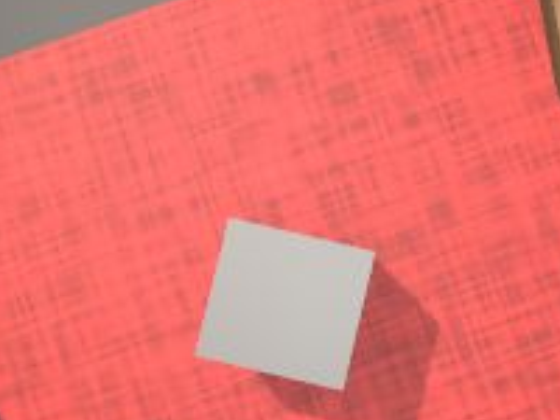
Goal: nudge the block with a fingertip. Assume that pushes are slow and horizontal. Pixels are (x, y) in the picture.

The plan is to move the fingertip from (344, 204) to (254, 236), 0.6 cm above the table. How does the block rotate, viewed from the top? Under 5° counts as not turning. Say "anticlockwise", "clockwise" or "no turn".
anticlockwise
